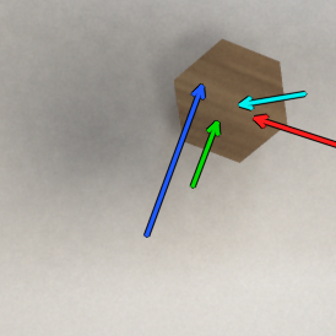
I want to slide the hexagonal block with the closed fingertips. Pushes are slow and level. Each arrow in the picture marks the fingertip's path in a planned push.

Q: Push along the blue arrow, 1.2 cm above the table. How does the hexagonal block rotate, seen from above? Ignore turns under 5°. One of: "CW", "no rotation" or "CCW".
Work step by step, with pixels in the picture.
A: The push goes from (146, 235) to (201, 86).
In the picture, it goes mostly up.
The center of mass is at (225, 106).
The push's line passes left of the center of mass.
Pushing up, left of the center of mass, turns it clockwise.
Answer: CW
